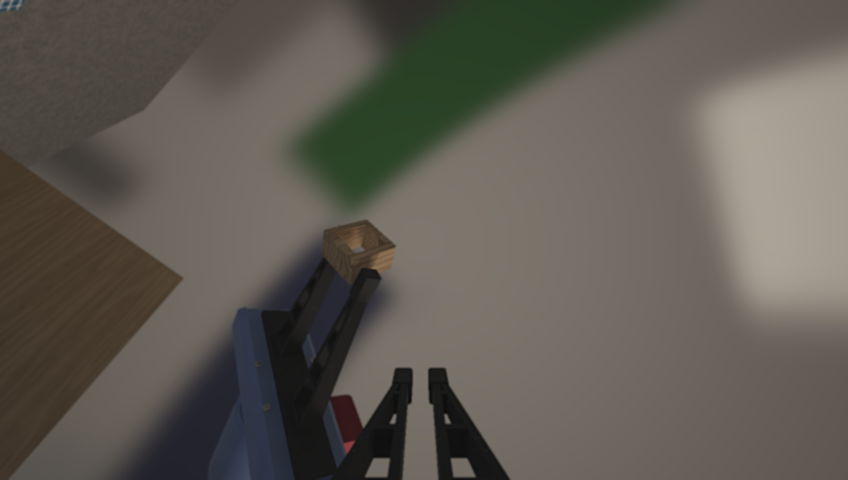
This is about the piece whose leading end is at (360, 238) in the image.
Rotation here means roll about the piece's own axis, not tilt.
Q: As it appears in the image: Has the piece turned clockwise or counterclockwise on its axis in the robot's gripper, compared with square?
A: counterclockwise
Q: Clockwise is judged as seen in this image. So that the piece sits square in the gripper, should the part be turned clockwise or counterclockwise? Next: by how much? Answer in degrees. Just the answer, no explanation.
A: 15.2° clockwise
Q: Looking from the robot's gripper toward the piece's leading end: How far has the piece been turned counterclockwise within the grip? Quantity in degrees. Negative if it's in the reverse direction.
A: -15.2
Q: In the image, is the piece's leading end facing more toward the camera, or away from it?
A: toward
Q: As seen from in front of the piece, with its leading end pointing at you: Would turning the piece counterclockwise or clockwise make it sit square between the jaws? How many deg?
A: 15.2° clockwise
